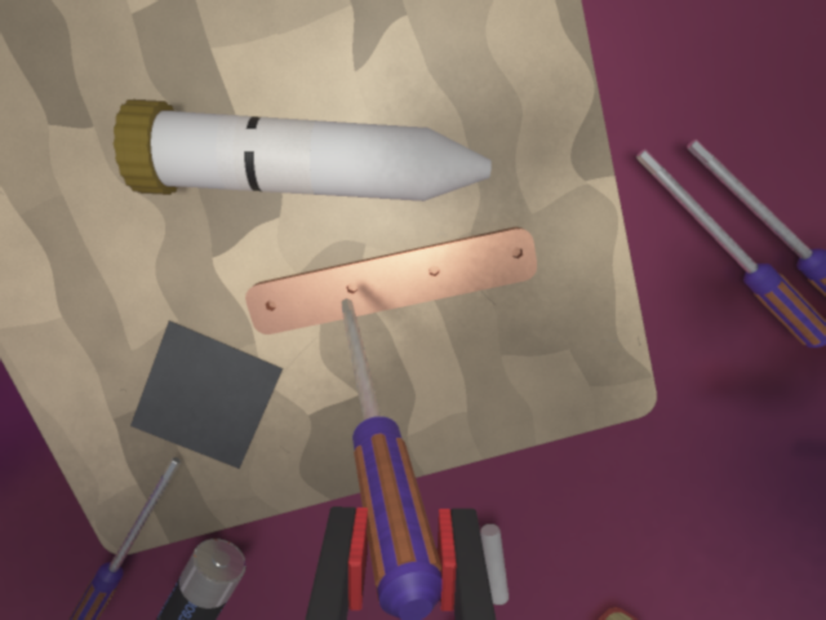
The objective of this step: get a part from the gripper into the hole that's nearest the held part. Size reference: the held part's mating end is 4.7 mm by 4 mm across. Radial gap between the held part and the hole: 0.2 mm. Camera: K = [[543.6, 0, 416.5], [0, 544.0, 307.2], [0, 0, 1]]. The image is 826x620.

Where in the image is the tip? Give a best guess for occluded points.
(346, 303)

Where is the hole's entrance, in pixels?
(351, 288)

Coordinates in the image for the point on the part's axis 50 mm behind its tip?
(363, 380)

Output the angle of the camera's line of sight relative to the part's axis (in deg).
27°

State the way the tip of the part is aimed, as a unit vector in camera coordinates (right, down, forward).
[-0.21, -0.44, 0.87]

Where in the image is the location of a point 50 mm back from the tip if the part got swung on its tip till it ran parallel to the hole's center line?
(325, 351)

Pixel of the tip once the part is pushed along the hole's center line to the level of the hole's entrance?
(355, 282)

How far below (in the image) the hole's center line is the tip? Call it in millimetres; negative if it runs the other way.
-3

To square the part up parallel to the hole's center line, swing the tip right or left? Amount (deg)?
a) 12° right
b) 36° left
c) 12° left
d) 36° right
a

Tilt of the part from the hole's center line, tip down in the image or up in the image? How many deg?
up, 11°

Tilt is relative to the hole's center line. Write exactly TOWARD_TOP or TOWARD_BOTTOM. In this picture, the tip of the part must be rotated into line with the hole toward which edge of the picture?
TOWARD_BOTTOM

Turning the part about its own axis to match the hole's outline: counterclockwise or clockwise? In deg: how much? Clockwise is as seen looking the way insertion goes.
Unclear from this view: probably between 11° clockwise and 18° counterclockwise. I'd look again from closer, or from another side.

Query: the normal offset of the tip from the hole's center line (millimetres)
3 mm
